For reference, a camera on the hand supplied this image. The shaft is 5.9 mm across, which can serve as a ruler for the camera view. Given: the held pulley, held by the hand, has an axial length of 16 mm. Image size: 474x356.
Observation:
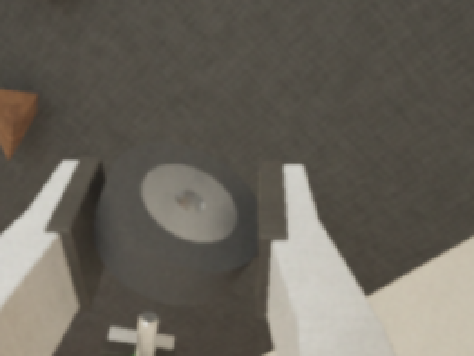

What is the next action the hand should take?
Tilt the held pulley's rear end 15° left and 6° farther from the camera, pivoting on its leading end. Shift the held pulley 0.0027 m left. Then guide it straight on.

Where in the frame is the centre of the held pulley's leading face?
[168, 239]

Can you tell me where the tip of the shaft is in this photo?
[149, 317]

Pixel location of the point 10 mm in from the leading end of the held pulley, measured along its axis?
[181, 216]

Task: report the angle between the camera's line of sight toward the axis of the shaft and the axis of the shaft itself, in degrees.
38

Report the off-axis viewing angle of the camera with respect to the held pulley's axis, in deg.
43

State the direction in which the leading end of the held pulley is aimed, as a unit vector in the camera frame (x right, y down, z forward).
[-0.39, 0.64, 0.67]

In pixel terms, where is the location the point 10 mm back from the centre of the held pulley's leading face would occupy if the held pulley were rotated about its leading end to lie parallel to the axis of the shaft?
[172, 211]

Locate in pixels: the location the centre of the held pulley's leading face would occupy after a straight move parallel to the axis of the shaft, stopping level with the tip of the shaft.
[157, 318]
